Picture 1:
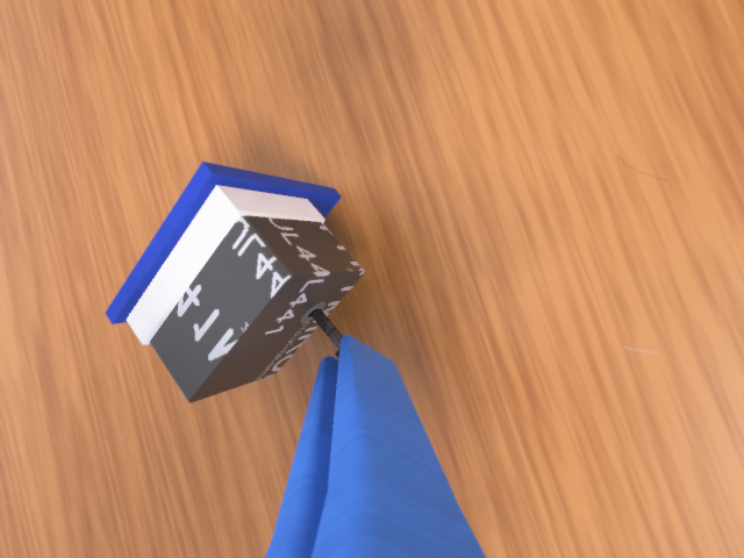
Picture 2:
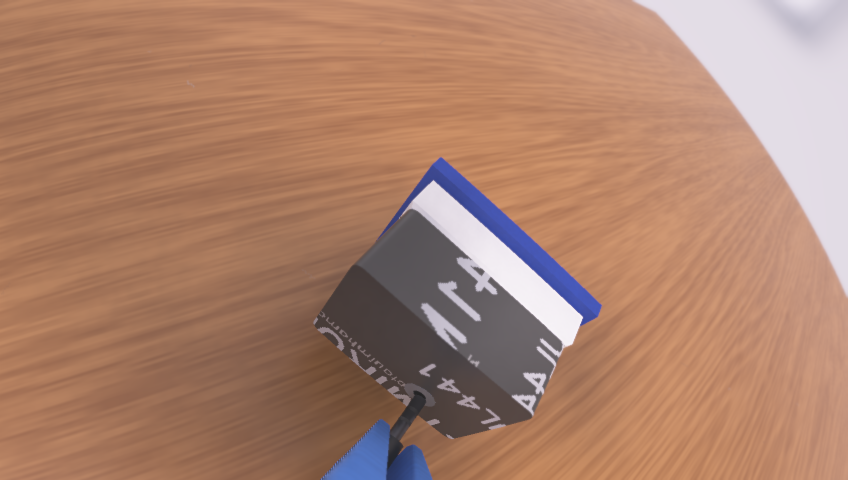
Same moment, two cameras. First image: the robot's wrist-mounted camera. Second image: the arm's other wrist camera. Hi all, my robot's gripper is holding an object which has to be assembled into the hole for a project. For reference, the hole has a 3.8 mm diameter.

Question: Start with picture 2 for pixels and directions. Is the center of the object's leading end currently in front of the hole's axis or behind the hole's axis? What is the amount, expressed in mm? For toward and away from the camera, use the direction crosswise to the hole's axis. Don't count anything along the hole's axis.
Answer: 0 mm

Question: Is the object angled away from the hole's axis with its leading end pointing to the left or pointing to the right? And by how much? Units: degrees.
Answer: 0 degrees

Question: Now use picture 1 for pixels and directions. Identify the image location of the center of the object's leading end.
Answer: (315, 311)

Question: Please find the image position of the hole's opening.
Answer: (313, 312)

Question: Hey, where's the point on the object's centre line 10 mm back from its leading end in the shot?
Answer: (335, 336)

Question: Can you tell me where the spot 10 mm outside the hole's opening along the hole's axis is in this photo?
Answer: (333, 338)

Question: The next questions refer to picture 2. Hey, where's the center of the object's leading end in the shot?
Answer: (421, 397)

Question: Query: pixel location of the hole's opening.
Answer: (419, 395)

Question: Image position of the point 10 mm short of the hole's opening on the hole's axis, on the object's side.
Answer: (398, 425)

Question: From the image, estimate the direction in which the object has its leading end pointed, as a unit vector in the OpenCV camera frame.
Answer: [0.50, -0.57, 0.65]

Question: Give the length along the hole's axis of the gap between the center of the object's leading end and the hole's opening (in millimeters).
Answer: 0 mm

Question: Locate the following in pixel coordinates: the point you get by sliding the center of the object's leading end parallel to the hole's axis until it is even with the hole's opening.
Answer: (421, 397)

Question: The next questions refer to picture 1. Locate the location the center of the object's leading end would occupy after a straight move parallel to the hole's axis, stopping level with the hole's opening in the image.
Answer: (314, 311)
